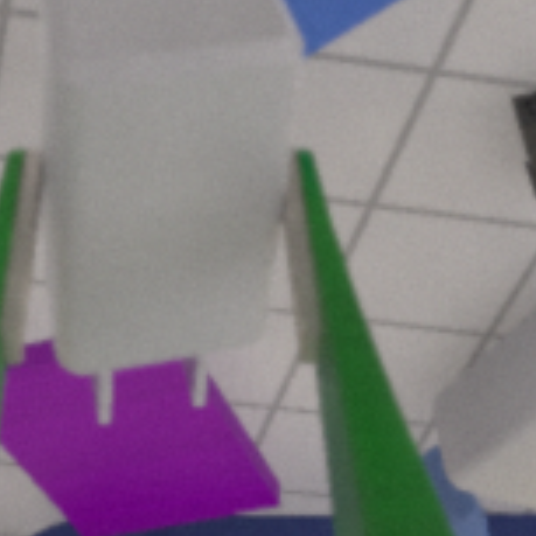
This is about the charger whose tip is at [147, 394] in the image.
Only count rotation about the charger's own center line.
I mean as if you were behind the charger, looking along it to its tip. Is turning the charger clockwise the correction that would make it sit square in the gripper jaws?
Yes

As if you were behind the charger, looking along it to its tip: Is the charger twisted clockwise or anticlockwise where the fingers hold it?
Anticlockwise

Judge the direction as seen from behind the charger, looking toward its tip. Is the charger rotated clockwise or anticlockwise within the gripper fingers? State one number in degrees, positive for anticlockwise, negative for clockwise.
12

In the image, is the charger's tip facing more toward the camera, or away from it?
Away
